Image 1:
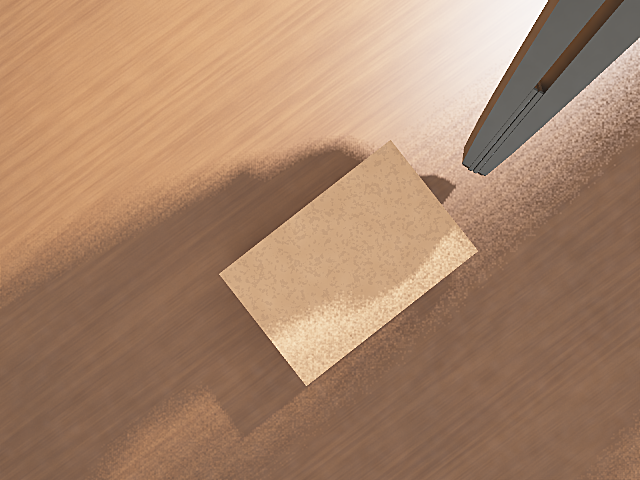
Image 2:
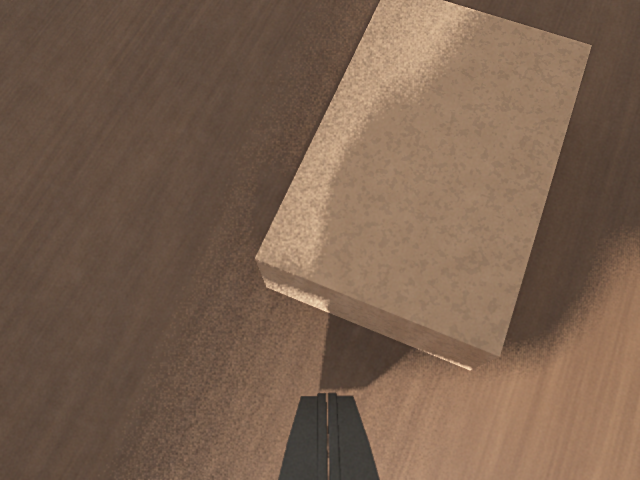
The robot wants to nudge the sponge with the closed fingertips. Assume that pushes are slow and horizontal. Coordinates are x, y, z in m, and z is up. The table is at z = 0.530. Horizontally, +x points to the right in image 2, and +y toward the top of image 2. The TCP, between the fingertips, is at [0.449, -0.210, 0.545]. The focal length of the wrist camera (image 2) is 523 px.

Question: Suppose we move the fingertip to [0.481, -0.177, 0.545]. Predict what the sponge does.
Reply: It slides, and turns counterclockwise by about 15° (seen from above).

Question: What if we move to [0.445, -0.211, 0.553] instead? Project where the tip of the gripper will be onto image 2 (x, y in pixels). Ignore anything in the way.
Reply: [311, 423]
